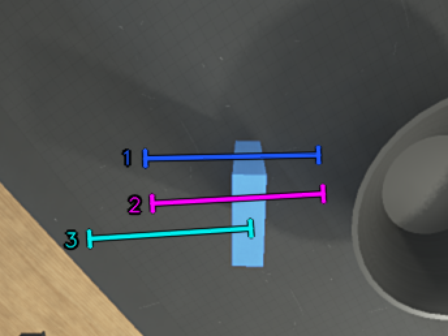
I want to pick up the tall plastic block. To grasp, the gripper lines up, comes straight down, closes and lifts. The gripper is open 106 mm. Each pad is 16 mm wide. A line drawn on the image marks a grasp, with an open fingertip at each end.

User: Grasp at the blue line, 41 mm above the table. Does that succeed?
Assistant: Yes.
